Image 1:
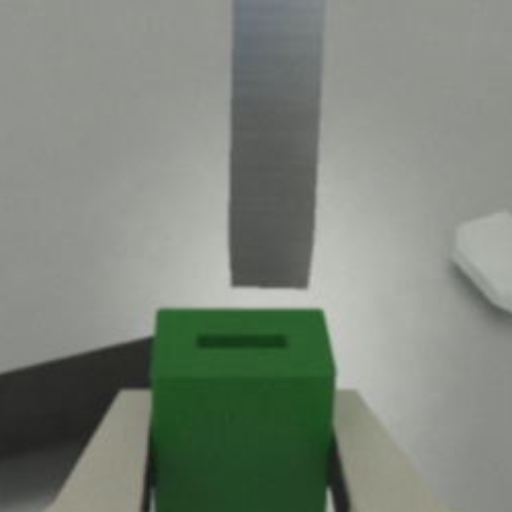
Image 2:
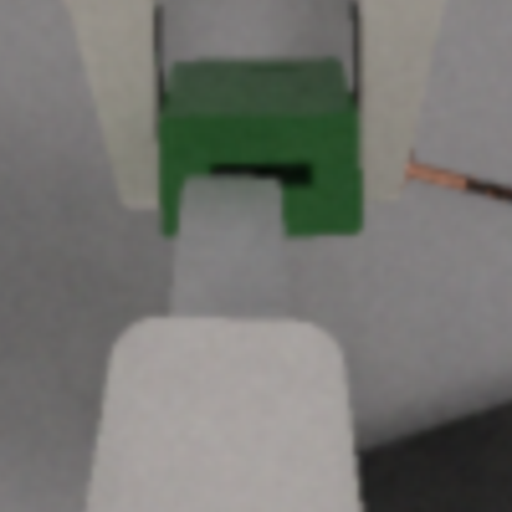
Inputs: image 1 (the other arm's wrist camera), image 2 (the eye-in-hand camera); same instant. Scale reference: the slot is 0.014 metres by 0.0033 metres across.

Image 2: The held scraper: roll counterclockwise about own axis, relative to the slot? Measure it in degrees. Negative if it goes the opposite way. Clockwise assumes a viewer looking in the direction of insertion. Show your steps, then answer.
Across its leading end, its midline runs from [188, 179] to [276, 182]
Matched to the slot, that would run from [188, 181] to [276, 180]
So it's rolled about 3° clockwise
Final answer: -3
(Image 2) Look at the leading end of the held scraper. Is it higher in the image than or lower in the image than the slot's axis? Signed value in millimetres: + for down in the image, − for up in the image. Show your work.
Leading end at [232, 180], slot at [260, 176]
Gap along the axis ≈ 10.9 mm
Pushed straight in, it lands at [232, 165]
Its miss has a component of 11.2 px up in the image
Scale that way ≈ 7.23 px/mm
Offset = 11.2 / 7.23 = 1.5 mm
Final answer: -1.5
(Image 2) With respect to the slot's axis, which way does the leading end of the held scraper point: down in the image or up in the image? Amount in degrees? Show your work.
Leading end at [232, 180]
50 mm back along its center line: [228, 322]
If it were straight, that would be at [230, 272]
The difference has a component of 50.1 px down in the image
At about 9.05 px/mm, that's 50.1 / 9.05 = 5.5 mm
Its tail end leans asin(5.5 / 50) = 6° that way, so its leading end points up in the image
Final answer: 6° up
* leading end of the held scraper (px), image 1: [269, 286]
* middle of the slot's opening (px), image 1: [242, 340]
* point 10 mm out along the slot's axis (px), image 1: [243, 285]
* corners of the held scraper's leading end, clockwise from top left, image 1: [230, 284], [307, 286], [308, 289], [230, 287]
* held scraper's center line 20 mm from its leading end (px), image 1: [273, 161]
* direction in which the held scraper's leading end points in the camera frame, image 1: [-0.02, 0.97, 0.24]
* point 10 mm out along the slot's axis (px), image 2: [261, 191]
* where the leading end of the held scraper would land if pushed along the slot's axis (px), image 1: [267, 346]
